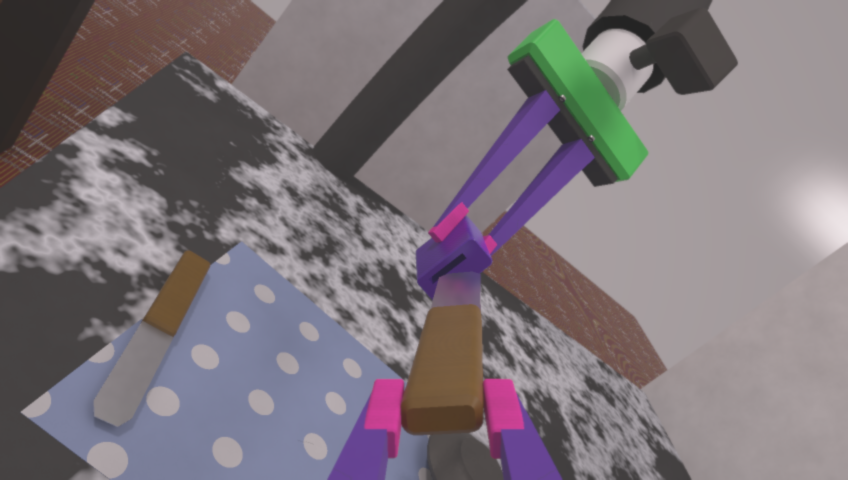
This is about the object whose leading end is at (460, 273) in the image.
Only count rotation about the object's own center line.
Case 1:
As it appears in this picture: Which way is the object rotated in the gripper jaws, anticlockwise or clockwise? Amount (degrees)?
6° anticlockwise

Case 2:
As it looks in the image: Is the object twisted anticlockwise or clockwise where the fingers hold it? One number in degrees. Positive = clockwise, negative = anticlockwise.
-6

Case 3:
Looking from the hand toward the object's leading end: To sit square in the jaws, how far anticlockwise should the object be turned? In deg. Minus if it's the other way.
-6
